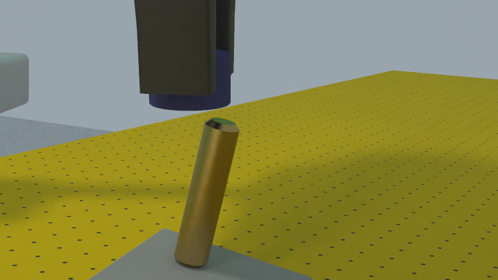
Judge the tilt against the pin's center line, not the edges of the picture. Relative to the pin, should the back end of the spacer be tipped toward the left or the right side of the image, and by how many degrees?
Toward the right side, 13 degrees
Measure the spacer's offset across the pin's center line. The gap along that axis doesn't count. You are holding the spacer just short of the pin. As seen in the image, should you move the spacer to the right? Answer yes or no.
Yes
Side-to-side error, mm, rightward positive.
-10.5 mm
